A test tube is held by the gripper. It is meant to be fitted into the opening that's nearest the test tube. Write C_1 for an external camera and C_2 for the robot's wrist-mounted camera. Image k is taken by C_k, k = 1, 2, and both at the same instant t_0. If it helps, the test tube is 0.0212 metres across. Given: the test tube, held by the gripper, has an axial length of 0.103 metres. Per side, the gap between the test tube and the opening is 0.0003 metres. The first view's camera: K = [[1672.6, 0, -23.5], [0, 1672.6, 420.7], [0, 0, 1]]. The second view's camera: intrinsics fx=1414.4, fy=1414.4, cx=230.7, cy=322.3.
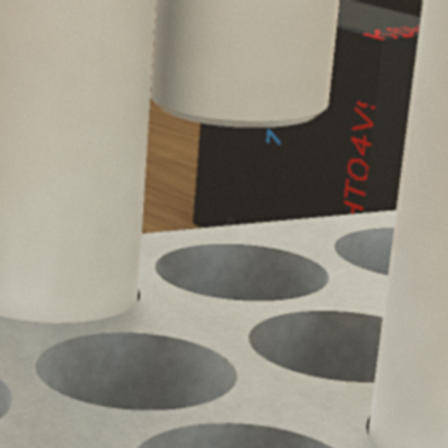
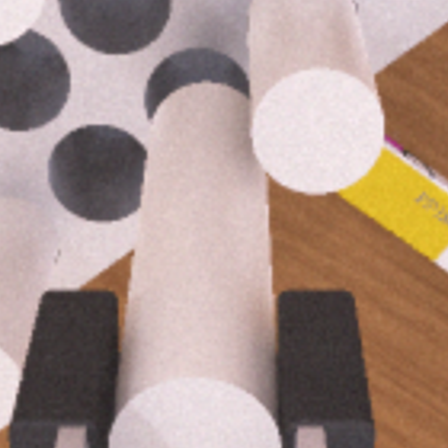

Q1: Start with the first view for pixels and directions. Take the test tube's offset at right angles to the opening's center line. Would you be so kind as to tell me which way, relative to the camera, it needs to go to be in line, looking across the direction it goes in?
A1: Away from the camera
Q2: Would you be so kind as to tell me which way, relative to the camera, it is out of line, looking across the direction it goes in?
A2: Toward the camera
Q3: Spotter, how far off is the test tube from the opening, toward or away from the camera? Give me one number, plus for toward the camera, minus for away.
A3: +0.9 mm
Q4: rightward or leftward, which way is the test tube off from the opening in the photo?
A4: leftward
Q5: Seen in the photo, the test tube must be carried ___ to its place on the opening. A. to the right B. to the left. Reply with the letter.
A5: A
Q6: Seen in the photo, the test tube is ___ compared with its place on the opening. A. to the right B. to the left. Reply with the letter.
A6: B
